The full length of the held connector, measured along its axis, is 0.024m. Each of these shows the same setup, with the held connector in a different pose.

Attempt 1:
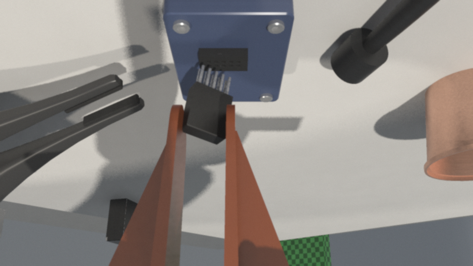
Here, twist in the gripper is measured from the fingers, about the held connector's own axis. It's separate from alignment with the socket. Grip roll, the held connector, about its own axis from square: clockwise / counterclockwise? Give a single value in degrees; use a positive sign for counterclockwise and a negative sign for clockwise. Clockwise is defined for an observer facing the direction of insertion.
-29
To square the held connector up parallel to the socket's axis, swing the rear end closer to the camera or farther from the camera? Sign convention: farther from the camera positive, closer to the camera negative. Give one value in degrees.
+4
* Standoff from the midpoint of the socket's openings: 4 mm

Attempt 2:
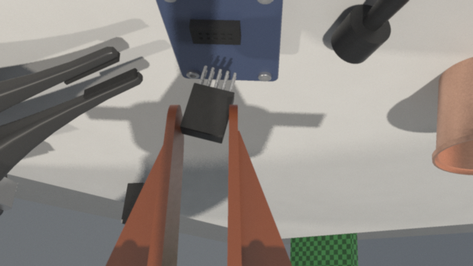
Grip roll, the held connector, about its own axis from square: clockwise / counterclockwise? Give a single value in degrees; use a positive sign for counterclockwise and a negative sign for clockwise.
-2
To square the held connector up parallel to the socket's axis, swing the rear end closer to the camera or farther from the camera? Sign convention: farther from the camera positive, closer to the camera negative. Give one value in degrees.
-2
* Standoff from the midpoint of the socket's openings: 12 mm

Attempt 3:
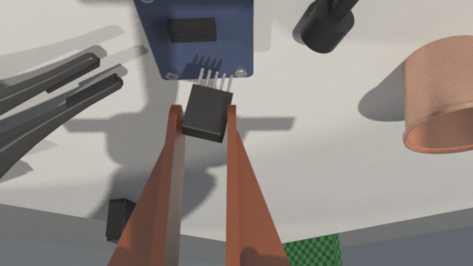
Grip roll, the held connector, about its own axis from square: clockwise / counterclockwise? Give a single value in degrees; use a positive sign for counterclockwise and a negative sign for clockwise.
-9
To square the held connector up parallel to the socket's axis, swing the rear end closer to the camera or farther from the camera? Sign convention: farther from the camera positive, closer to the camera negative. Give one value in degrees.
+3
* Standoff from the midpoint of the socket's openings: 17 mm

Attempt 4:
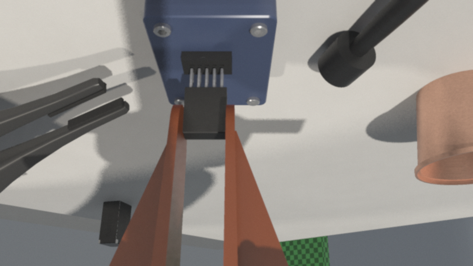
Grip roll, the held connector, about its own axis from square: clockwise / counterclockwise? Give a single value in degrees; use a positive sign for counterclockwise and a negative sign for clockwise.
0
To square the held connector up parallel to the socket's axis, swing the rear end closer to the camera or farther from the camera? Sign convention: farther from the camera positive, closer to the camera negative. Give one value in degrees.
0
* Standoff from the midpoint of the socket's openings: 1 mm

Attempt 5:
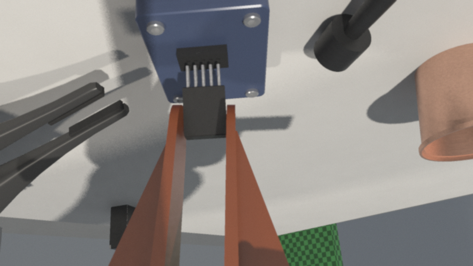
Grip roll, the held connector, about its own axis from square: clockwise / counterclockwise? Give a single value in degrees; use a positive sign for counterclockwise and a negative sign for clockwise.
-1
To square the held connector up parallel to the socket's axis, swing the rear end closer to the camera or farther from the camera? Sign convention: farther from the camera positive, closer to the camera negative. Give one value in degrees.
-12
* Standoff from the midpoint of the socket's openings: 3 mm

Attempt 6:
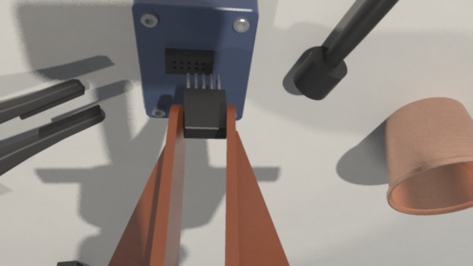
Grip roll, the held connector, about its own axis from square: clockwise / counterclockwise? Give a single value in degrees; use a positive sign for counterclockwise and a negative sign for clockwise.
-10
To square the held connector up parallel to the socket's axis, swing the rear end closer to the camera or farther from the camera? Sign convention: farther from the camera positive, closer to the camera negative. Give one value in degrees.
0
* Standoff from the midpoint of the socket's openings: 5 mm

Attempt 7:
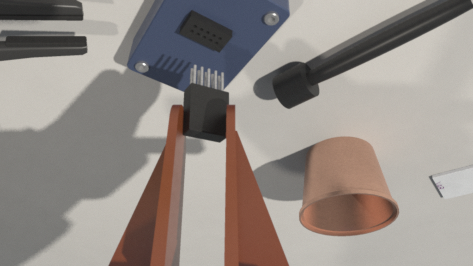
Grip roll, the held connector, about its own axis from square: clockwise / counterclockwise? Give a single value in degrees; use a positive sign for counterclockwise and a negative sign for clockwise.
-29
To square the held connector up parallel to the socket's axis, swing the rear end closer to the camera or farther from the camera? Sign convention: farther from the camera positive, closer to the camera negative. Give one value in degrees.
-14
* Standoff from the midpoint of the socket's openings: 17 mm
